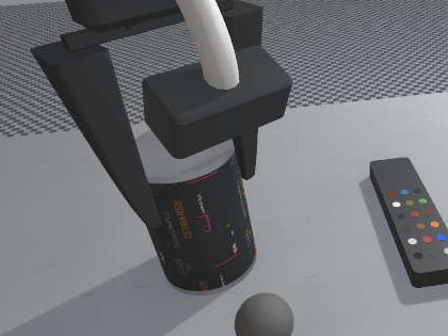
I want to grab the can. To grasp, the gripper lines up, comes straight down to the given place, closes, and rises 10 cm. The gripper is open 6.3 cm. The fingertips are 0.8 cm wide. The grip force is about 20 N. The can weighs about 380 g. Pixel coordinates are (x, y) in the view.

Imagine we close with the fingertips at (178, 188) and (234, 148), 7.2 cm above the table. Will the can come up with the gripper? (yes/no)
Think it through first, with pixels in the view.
Way in: a finger hits the can at (162, 149).
Answer: no
